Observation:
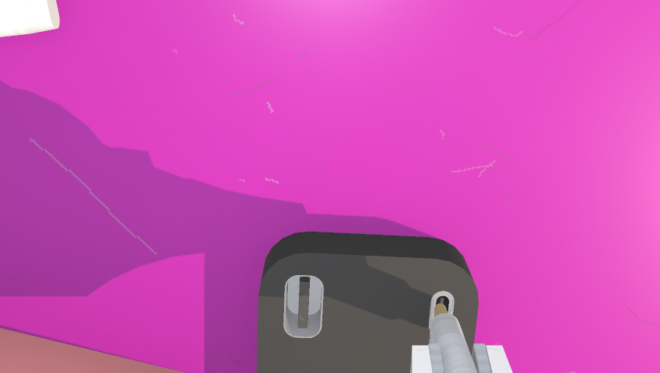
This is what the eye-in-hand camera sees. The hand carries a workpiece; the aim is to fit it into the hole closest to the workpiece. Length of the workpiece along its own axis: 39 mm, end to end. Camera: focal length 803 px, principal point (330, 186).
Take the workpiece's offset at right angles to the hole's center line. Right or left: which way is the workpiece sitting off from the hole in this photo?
left

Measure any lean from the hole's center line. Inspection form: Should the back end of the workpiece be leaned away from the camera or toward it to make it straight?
The back end should be leaned 2.4° away from the camera.

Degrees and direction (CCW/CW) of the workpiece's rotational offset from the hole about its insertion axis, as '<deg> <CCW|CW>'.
2.9 CCW

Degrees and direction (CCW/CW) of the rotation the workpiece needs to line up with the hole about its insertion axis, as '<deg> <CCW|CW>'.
2.9 CW
